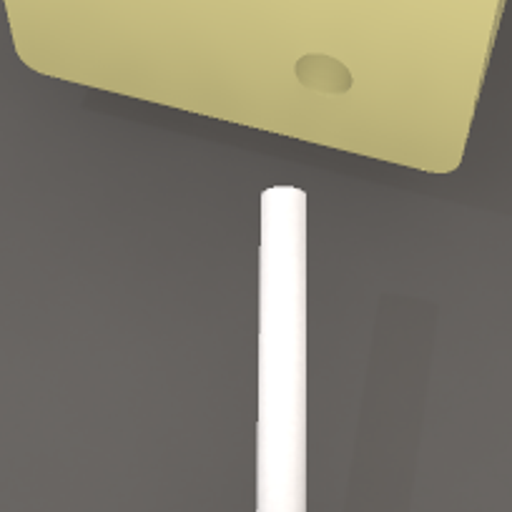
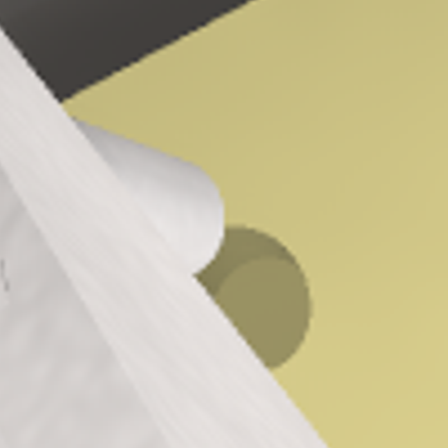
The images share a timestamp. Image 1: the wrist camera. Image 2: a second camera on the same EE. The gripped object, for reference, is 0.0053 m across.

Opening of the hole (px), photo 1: (323, 75)
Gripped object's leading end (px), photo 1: (283, 196)
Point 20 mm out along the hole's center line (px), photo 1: (276, 207)
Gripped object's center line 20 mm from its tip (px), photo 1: (282, 360)
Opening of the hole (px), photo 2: (241, 299)
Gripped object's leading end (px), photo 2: (174, 217)
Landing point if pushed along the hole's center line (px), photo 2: (221, 257)
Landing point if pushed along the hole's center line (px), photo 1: (322, 87)
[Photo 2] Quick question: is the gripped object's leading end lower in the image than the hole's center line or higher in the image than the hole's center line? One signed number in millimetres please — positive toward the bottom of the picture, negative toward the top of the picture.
-2.1
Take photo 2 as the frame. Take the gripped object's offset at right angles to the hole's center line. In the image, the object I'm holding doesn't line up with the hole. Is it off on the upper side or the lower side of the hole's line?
upper
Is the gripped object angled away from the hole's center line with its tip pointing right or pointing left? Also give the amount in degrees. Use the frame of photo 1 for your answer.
17° left
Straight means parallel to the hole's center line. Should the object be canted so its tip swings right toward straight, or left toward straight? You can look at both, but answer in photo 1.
Right
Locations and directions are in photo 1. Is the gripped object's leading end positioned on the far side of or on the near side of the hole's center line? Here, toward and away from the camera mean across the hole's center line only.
Far side
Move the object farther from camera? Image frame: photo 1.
No
